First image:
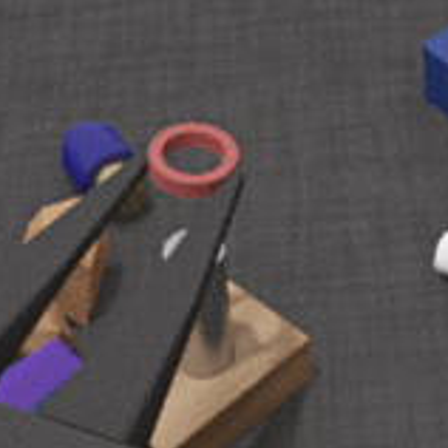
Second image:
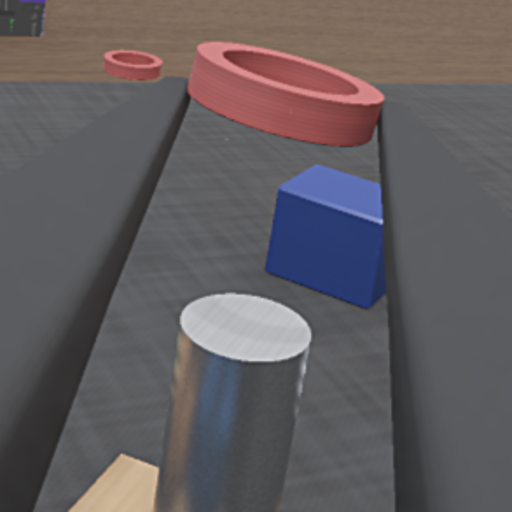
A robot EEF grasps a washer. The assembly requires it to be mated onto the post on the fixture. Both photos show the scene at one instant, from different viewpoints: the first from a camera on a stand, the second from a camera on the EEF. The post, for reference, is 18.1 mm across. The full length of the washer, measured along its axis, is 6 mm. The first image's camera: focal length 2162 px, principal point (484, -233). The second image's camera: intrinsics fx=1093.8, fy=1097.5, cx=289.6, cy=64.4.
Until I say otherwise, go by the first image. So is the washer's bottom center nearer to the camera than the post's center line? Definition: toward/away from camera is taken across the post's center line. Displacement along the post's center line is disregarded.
No
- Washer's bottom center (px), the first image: (192, 168)
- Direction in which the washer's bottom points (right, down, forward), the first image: [-0.12, 0.85, 0.52]
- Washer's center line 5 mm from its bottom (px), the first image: (193, 155)
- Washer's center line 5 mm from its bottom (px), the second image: (289, 78)
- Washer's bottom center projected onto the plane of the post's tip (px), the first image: (200, 240)
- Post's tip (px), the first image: (193, 249)
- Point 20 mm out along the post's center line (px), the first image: (188, 201)
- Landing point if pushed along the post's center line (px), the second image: (247, 311)
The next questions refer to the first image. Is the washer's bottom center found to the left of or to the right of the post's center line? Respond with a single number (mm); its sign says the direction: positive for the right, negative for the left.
2.2
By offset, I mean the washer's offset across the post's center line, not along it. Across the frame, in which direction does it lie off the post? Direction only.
right
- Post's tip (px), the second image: (246, 325)
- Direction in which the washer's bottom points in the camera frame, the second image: [-0.26, 0.95, 0.17]
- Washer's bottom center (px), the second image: (279, 113)
